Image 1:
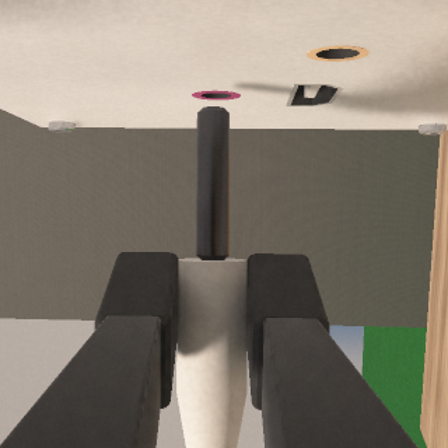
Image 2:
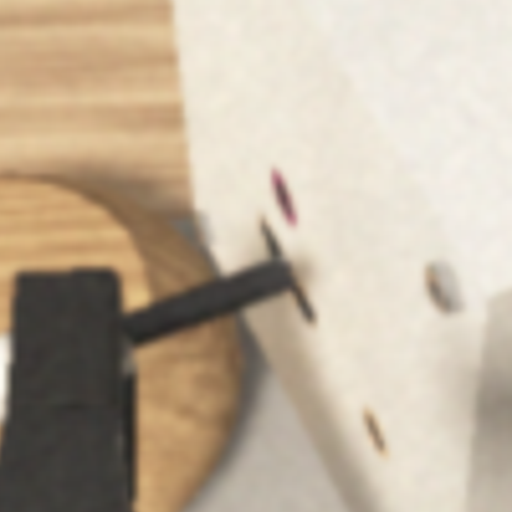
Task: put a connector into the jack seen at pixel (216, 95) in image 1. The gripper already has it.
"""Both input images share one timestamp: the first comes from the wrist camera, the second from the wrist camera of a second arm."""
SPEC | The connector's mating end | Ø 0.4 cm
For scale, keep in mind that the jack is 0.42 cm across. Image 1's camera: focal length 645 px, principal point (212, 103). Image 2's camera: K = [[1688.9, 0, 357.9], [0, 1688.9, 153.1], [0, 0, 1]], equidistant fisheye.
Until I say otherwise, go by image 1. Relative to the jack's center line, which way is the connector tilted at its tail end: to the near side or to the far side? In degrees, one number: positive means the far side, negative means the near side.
0
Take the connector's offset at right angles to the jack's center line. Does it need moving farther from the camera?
Yes.
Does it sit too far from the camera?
No.
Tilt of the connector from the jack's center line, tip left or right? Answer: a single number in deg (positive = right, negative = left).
0
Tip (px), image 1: (213, 108)
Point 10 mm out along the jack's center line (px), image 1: (215, 168)
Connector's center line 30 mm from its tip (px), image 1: (211, 368)
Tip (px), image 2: (288, 271)
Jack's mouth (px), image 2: (283, 197)
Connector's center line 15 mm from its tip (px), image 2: (150, 323)
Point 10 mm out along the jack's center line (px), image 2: (194, 229)
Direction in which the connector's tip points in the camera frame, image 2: [0.90, -0.33, 0.27]
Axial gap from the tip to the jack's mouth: 3.3 mm
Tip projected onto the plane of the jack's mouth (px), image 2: (318, 260)
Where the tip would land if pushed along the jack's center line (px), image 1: (213, 81)
